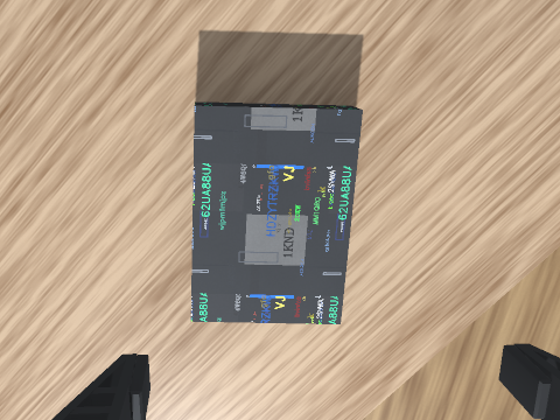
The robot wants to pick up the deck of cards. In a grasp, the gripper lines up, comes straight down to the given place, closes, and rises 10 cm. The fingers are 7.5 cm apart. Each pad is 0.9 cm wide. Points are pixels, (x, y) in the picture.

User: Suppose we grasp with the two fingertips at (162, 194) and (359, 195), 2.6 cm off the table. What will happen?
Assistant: The fingers miss it, and close on air.
